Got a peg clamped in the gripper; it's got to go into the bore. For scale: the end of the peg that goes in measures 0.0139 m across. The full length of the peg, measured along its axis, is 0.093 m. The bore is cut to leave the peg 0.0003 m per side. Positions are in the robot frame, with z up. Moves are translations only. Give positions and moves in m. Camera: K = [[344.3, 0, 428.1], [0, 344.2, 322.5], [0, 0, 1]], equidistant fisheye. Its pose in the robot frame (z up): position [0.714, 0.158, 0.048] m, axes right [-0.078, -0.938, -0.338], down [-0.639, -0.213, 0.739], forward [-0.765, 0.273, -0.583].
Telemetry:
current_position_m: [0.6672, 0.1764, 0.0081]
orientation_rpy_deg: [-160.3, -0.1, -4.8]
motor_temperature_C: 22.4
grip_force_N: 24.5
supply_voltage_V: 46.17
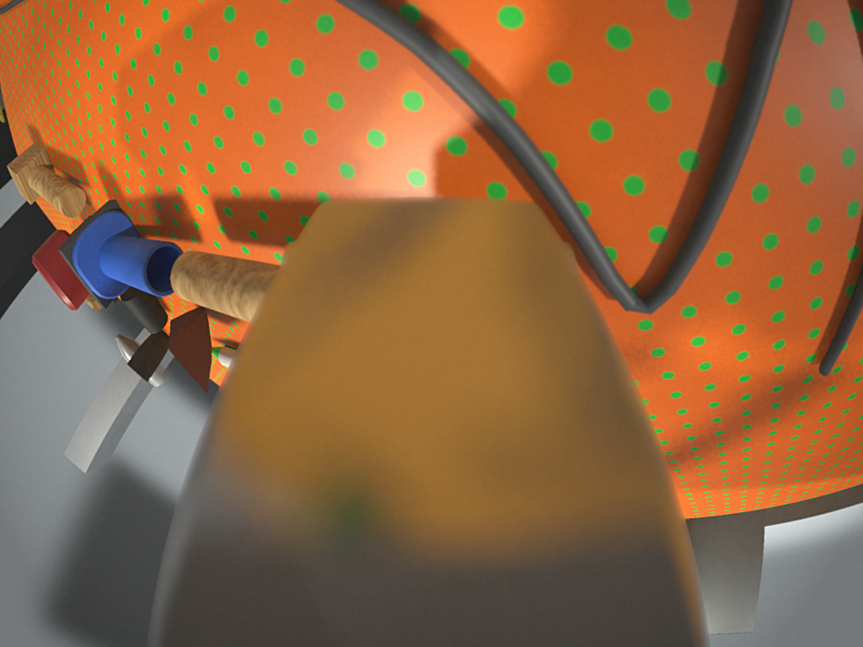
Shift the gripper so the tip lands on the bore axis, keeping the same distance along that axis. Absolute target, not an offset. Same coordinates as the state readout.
[0.6671, 0.1764, 0.0082]

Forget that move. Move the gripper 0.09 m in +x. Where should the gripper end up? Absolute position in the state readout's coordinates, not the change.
[0.7572, 0.1764, 0.0081]

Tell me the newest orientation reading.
[-160.3, -0.1, -4.8]
